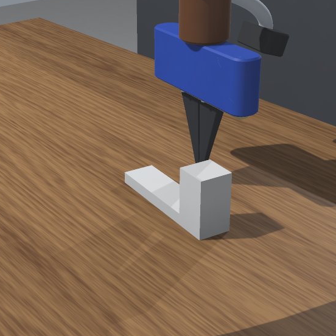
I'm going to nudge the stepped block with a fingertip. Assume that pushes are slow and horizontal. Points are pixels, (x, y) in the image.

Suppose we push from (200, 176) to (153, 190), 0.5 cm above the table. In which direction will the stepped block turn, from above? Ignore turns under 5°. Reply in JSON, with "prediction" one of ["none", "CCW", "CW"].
{"prediction": "CCW"}
